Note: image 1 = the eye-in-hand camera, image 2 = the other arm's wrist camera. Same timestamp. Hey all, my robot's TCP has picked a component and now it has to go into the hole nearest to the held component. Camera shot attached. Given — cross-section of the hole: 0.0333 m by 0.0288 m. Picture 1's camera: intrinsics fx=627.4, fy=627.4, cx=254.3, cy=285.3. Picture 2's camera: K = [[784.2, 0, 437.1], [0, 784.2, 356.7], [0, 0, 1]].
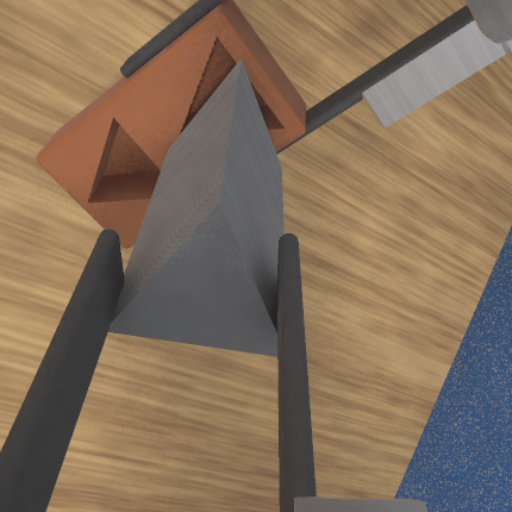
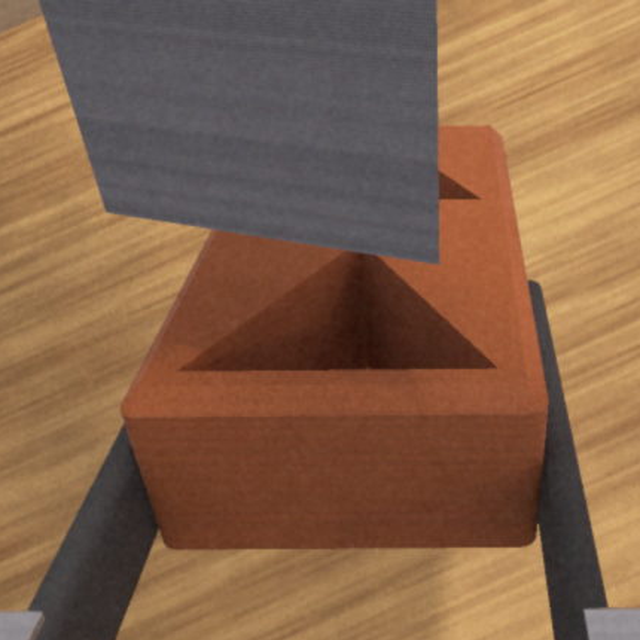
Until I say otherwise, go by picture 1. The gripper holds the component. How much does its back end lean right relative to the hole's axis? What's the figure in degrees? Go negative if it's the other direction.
2

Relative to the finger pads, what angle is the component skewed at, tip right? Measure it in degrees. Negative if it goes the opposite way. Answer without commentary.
0

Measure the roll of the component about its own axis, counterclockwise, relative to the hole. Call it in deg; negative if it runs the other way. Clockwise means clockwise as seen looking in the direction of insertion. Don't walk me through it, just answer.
-16

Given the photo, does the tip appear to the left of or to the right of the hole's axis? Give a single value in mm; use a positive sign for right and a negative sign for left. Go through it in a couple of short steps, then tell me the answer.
Tip at (230, 127), hole at (226, 102)
Gap along the axis ≈ 16.6 mm
Pushed straight in, it lands at (236, 105)
Its miss has a component of 10.0 px right
Scale that way ≈ 3.38 px/mm
Offset = 10.0 / 3.38 = 3.0 mm
Final answer: 3.0

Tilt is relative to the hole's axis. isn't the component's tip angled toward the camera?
no

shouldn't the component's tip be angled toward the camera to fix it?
yes
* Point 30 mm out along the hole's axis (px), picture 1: (213, 145)
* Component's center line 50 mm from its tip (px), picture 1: (217, 211)
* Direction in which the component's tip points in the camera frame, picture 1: [0.02, -0.56, 0.83]
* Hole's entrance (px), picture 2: (346, 319)
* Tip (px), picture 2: (307, 188)
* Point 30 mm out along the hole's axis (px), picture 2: (318, 40)
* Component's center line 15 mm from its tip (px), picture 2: (286, 31)
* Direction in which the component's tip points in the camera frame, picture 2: [0.01, 0.77, 0.64]
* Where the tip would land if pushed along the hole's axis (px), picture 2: (323, 328)
